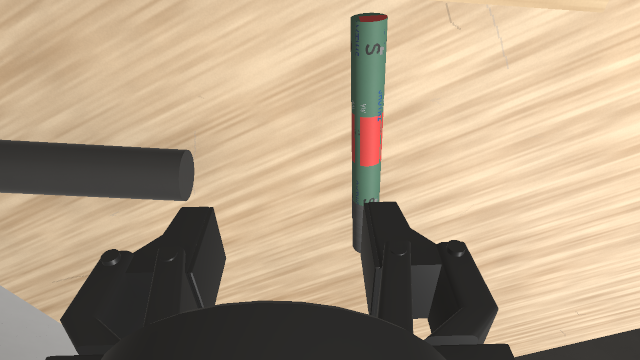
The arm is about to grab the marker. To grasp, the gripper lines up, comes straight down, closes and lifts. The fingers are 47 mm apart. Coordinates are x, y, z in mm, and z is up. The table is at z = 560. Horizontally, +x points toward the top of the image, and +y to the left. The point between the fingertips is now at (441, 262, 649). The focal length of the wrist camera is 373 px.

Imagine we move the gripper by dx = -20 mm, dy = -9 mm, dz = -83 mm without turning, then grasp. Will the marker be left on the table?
Yes.

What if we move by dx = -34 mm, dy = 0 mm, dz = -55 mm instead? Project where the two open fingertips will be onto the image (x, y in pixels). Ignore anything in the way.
(252, 203) and (345, 201)

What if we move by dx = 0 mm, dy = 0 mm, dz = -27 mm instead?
(233, 185) and (354, 181)
